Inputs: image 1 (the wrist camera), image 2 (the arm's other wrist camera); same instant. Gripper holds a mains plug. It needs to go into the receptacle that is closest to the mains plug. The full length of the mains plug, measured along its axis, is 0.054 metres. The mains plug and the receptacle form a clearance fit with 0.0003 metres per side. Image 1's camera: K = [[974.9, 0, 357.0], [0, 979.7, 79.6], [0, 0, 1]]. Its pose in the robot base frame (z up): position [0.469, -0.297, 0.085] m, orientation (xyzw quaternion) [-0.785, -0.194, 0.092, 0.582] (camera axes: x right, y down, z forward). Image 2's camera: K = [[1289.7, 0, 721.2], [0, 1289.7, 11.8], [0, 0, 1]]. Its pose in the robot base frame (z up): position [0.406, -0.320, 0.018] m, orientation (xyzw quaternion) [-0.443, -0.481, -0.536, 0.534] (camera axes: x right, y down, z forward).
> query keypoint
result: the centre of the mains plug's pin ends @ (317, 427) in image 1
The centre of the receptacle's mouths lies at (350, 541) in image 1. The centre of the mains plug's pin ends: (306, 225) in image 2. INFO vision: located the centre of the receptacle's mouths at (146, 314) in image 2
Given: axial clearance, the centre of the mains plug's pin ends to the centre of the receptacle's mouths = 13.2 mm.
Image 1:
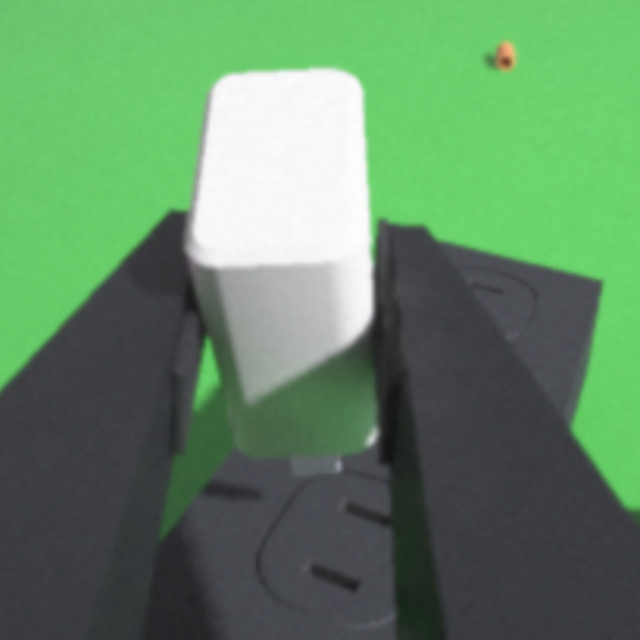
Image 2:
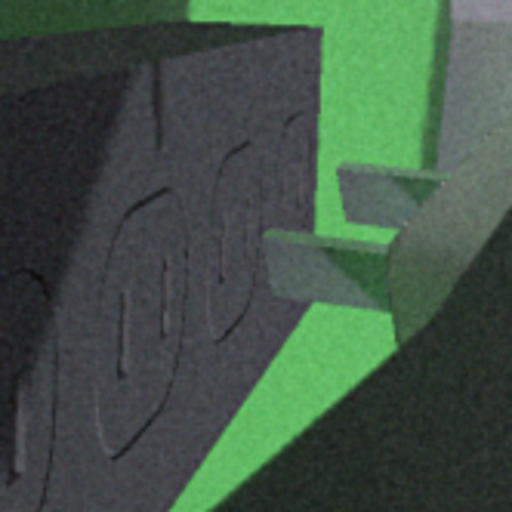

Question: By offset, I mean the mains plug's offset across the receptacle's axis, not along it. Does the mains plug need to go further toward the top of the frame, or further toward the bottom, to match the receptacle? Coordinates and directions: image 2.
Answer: Further toward the bottom
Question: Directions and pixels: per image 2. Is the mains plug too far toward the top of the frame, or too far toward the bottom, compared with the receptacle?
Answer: Too far toward the top
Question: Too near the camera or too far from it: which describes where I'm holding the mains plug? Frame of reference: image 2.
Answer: Too far from it.
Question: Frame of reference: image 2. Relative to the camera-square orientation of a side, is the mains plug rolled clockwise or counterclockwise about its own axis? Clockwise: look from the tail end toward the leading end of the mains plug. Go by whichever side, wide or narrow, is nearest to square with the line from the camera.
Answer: Counterclockwise
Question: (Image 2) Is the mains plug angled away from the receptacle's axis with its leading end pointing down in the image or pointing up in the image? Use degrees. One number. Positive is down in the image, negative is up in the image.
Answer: -6
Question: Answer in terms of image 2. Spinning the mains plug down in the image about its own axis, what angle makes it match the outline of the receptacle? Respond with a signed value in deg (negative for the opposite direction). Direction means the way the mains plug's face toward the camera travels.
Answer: -23
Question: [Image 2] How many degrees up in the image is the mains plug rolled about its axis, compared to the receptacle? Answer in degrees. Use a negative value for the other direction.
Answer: -23
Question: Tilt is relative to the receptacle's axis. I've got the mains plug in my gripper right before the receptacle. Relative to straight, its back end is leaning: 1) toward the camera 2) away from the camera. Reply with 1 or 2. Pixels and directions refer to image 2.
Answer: 1
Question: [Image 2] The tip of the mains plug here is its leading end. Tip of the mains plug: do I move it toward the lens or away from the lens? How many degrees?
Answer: Toward the lens, 23°
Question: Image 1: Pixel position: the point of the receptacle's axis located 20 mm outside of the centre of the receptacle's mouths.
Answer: (362, 419)
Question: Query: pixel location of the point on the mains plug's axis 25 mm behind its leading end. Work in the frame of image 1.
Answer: (301, 319)
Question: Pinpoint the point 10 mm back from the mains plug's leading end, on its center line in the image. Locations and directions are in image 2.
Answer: (400, 237)
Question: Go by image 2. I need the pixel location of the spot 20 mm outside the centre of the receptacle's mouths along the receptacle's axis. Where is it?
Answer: (371, 316)
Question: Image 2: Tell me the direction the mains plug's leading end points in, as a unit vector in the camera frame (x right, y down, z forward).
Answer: [-0.96, -0.07, 0.27]
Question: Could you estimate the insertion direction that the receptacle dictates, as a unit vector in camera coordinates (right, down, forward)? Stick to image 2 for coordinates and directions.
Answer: [-0.99, -0.04, -0.14]
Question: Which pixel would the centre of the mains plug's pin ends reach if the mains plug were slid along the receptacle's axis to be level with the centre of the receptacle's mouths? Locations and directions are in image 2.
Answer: (162, 222)
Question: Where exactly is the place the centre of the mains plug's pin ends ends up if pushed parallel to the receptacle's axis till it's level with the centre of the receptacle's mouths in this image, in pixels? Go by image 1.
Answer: (310, 504)
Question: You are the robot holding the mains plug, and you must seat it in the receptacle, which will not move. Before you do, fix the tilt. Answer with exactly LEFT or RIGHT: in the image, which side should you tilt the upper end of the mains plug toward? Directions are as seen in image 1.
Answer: RIGHT
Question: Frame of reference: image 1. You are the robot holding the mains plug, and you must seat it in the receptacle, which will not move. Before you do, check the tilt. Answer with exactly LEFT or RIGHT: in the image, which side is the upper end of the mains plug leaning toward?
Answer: LEFT
